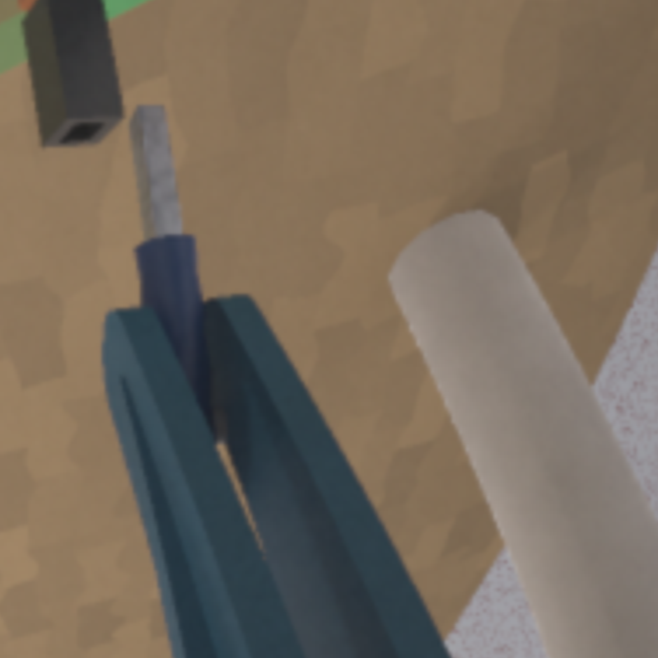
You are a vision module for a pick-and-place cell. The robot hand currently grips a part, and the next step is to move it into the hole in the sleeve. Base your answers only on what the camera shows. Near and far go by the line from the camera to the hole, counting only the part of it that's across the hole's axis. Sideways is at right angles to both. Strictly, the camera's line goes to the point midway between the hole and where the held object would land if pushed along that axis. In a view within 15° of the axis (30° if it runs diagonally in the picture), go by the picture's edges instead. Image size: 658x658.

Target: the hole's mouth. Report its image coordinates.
[82, 132]

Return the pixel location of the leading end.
[146, 113]

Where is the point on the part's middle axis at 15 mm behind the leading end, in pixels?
[166, 261]

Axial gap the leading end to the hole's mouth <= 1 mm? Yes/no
Yes

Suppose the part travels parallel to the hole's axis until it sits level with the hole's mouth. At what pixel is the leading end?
[146, 111]

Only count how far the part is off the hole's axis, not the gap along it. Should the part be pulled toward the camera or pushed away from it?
pushed

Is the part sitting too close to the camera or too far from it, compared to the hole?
Too close

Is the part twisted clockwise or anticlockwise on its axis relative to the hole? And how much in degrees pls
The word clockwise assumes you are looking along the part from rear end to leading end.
Can't tell exactly from this view: probably between 5° clockwise and 24° anticlockwise. I'd look again from closer, or from another side.
